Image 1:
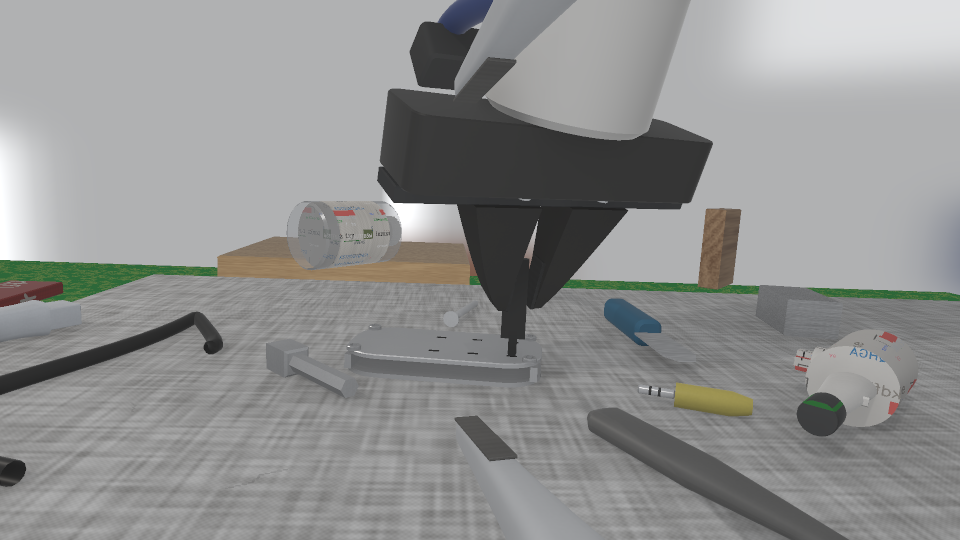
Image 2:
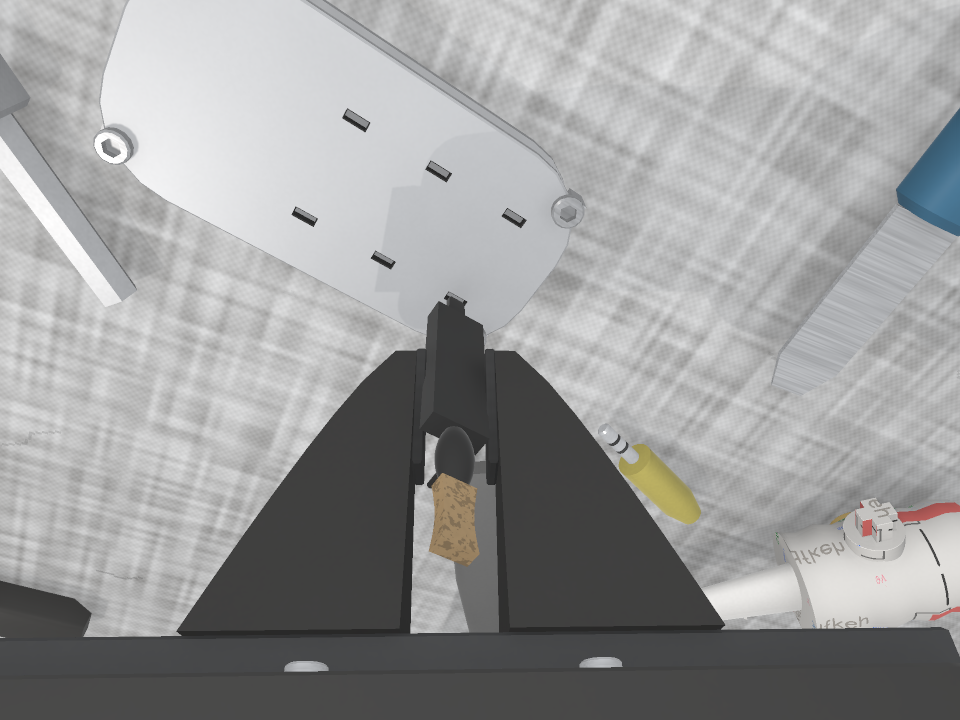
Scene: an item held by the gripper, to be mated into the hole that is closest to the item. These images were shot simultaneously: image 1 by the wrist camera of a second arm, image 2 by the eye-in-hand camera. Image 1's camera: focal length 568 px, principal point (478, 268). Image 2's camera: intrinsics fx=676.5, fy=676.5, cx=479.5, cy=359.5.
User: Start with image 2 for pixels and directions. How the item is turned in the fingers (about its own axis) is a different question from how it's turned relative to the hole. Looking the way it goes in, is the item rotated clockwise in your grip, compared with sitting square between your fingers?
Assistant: Yes
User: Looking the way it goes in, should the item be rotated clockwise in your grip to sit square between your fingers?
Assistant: No
